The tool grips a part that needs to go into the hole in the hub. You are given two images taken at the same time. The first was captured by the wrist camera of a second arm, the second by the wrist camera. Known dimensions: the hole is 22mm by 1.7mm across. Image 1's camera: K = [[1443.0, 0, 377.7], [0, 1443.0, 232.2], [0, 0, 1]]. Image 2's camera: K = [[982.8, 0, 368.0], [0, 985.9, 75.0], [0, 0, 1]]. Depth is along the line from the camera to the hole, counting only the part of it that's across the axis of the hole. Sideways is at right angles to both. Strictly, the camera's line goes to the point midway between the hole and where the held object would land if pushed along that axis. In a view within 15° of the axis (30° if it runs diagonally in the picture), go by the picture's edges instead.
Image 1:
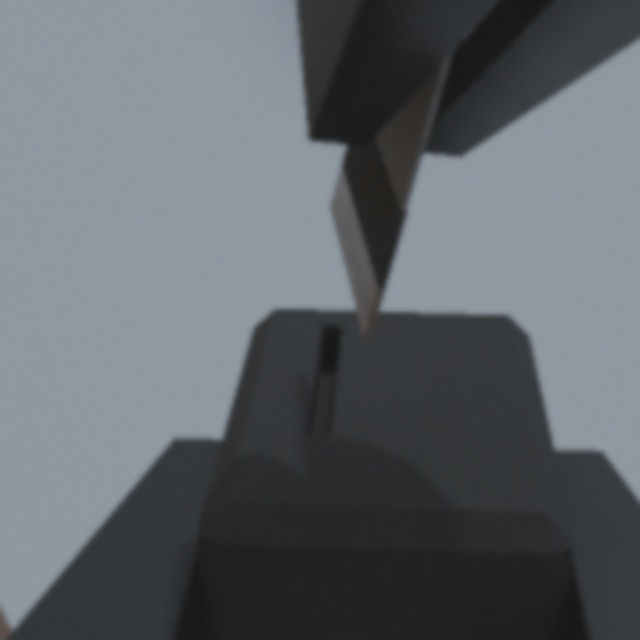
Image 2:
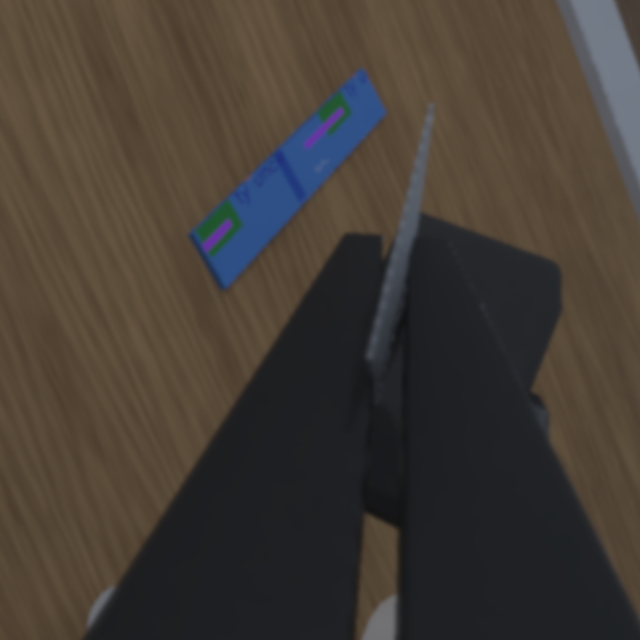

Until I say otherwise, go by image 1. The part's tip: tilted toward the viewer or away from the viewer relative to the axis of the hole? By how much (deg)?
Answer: Away, 8°
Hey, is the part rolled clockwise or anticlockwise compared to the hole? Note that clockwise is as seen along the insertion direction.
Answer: Anticlockwise
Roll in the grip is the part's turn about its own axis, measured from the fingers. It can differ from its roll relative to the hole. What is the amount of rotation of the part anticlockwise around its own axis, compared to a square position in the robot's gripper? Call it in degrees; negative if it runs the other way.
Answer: -11
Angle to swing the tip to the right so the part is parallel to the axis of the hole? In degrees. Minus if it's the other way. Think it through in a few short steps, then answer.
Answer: Tip at (349, 267)
10 mm back along its center line: (381, 148)
If it were straight, that would be at (351, 139)
The difference has a component of 30.0 px to the right
At about 13.53 px/mm, that's 30.0 / 13.53 = 2.2 mm
Its tail end leans asin(2.2 / 10) = 13° that way, so its tip points to the left
So: 13
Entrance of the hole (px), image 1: (325, 373)
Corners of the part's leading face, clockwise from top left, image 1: (330, 208), (337, 210), (371, 336), (362, 334)
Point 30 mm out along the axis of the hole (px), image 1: (330, 2)
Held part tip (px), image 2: (395, 321)
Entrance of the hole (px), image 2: (404, 318)
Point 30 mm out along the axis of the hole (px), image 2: (368, 231)
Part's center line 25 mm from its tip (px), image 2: (397, 289)
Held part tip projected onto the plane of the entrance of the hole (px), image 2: (405, 346)
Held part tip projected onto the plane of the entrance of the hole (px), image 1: (346, 392)
